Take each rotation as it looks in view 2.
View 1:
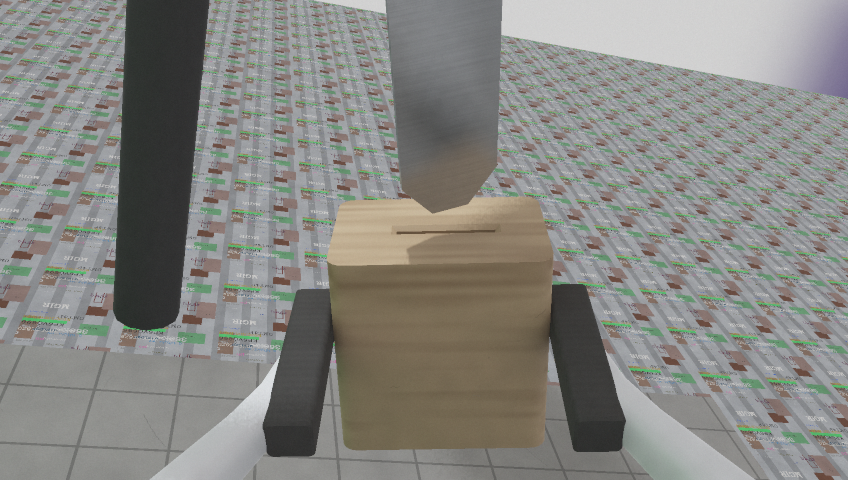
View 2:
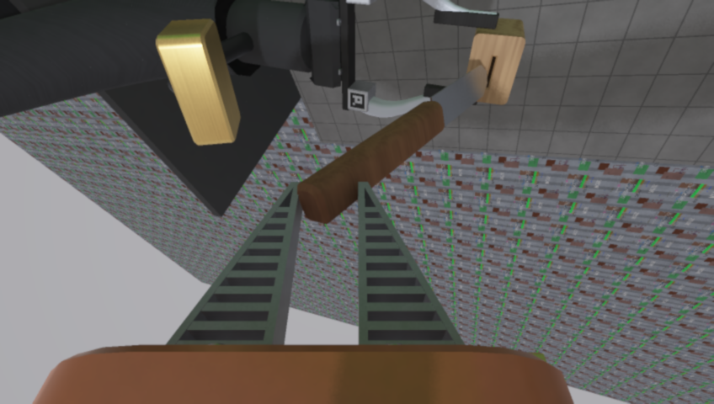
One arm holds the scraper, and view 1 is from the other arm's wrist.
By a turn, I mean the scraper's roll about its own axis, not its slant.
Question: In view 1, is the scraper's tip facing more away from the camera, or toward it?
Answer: Away
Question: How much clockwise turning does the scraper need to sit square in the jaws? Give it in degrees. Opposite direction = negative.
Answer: 18
